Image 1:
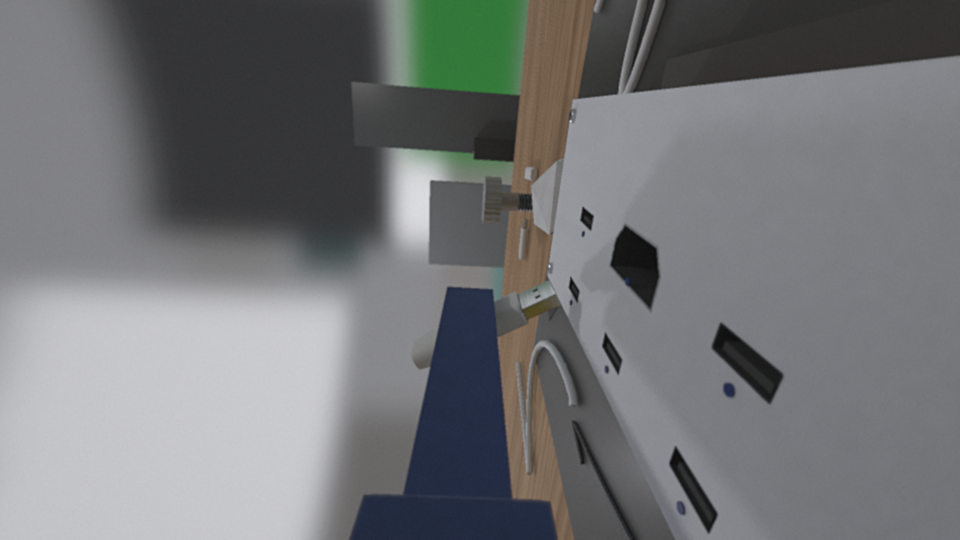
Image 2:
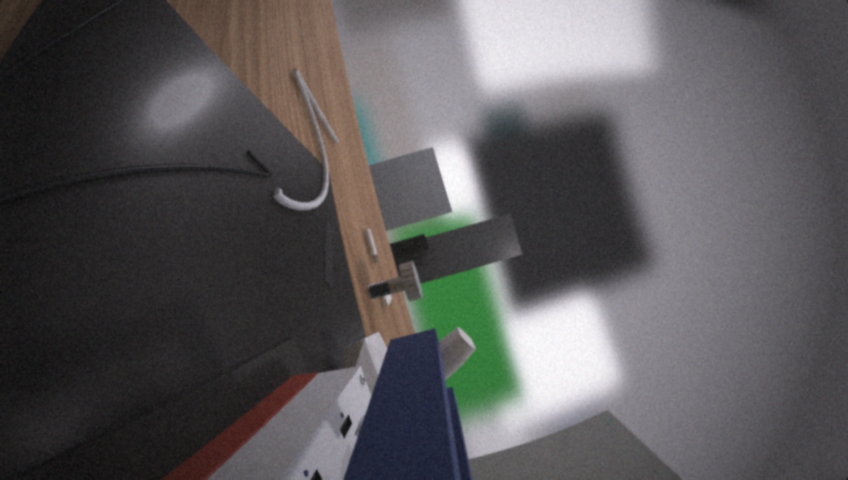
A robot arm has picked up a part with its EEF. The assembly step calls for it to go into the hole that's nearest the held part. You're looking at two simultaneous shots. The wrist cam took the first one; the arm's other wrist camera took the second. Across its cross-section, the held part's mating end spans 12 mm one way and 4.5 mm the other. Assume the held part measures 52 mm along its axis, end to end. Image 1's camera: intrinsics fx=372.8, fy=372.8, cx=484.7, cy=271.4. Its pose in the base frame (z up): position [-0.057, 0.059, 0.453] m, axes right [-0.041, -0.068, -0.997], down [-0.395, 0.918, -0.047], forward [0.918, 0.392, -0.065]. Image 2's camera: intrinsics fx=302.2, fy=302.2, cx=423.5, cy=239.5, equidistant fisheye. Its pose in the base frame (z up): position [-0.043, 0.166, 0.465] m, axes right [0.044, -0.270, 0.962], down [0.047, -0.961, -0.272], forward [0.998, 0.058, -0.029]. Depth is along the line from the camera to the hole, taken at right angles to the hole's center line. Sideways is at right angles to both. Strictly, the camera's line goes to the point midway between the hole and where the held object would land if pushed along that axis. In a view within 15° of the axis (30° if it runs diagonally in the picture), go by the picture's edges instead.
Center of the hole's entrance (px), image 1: (573, 289)
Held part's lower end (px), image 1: (555, 291)
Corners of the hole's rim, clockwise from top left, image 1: (570, 275), (579, 291), (577, 303), (568, 287)
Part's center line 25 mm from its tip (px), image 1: (487, 322)
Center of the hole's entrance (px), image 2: (346, 426)
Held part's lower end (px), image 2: (362, 429)
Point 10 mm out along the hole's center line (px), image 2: (370, 423)
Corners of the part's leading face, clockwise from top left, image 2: (360, 417), (369, 424), (363, 442), (353, 434)
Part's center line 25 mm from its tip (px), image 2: (409, 390)
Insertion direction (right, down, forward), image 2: [-0.96, 0.27, 0.03]
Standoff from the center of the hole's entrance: 7.3 mm
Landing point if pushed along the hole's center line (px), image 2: (344, 431)
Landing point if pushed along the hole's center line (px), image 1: (576, 292)
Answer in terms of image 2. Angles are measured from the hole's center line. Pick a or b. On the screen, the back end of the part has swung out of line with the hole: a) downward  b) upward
b
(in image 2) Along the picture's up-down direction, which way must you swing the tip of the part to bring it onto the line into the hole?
Upward
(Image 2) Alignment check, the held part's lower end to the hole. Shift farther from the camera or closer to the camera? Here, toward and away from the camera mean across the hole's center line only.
Farther
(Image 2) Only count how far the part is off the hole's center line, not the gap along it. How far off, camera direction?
2.8 mm too close to the camera.
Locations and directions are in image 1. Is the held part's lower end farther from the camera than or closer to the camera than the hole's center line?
Closer
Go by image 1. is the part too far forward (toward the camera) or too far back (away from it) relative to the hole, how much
too far forward, 3.3 mm
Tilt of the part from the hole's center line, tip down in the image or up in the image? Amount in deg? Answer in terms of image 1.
27° up
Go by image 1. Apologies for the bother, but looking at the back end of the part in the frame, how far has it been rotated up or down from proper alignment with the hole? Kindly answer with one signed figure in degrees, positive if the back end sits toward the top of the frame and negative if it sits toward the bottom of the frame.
-27°
